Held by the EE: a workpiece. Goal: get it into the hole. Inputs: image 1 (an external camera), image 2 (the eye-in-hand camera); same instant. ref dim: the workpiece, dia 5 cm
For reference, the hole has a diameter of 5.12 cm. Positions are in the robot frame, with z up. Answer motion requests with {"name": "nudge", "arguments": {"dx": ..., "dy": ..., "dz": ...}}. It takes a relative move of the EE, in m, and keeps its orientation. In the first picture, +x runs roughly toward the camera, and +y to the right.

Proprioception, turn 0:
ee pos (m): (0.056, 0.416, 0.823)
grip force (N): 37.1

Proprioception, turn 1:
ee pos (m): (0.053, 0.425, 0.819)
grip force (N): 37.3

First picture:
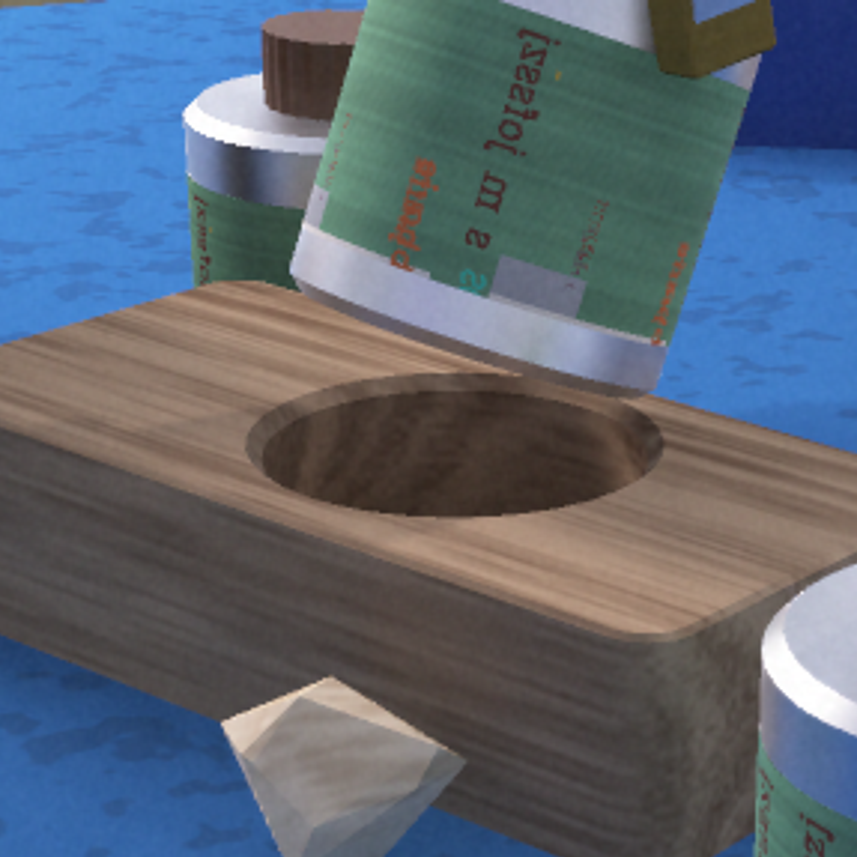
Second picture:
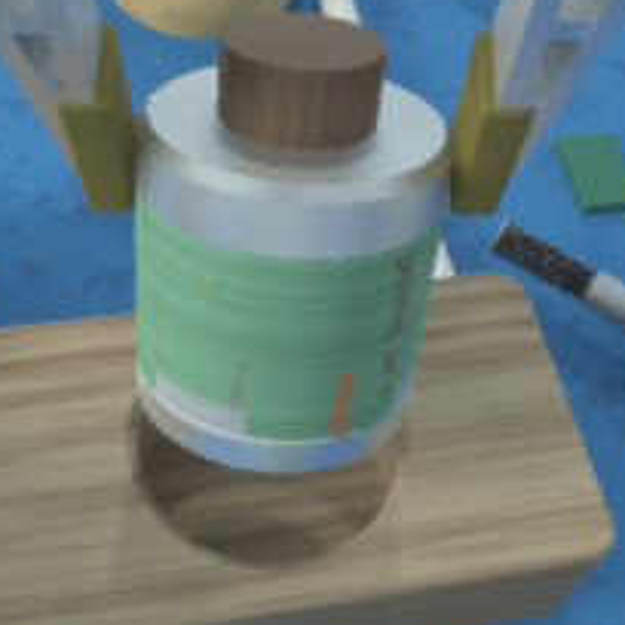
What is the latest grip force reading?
37.3 N
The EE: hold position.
{"name": "nudge", "arguments": {"dx": 0.000, "dy": 0.000, "dz": 0.000}}
